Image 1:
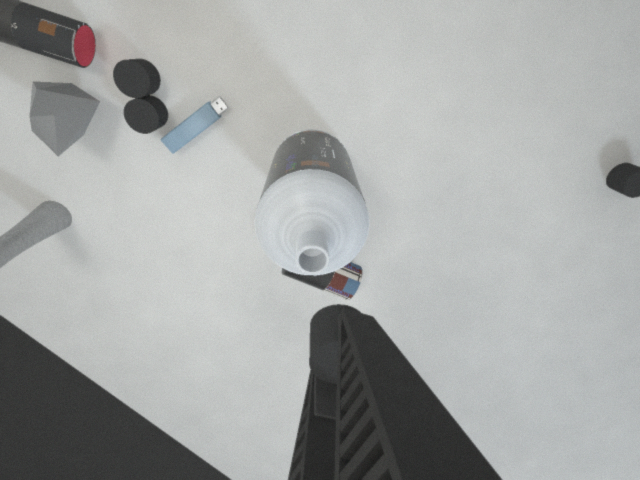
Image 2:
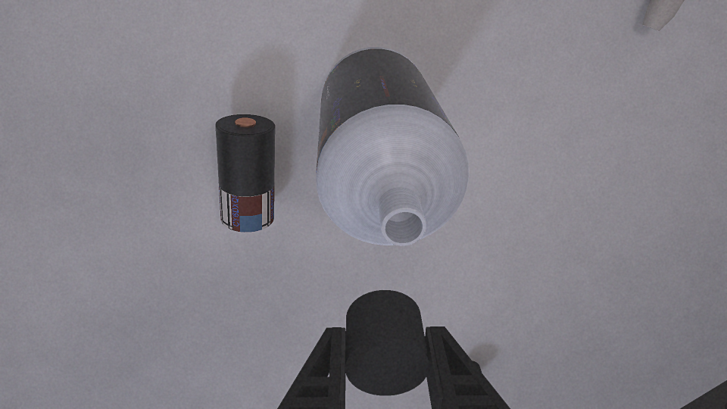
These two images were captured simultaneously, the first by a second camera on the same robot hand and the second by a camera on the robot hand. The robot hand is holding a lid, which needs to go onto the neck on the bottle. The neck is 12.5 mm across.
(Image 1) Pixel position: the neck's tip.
(312, 260)

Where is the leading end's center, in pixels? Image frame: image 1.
(337, 324)

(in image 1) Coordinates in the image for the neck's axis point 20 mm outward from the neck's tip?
(312, 294)

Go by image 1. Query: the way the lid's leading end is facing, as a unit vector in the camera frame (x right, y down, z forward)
[-0.01, -0.51, 0.86]

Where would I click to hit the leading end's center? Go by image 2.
(383, 317)

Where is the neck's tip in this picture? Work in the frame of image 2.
(403, 227)

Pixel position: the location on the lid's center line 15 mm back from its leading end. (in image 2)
(387, 367)

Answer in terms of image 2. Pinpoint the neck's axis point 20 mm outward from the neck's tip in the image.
(415, 275)

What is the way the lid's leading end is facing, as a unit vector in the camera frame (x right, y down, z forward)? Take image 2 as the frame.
[-0.01, -0.51, 0.86]

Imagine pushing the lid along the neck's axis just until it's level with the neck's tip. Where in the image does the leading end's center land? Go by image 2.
(376, 261)

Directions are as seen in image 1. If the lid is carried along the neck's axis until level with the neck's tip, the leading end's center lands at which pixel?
(334, 284)

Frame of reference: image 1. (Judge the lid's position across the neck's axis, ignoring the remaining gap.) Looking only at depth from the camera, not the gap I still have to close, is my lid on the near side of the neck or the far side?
It's on the far side.

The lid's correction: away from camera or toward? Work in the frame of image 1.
Toward the camera.

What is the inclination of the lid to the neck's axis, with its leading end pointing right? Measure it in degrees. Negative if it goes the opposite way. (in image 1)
1

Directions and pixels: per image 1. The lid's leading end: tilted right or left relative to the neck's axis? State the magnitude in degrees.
right, 1°

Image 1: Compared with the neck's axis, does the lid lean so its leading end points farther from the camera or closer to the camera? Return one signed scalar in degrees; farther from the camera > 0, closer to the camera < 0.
-2
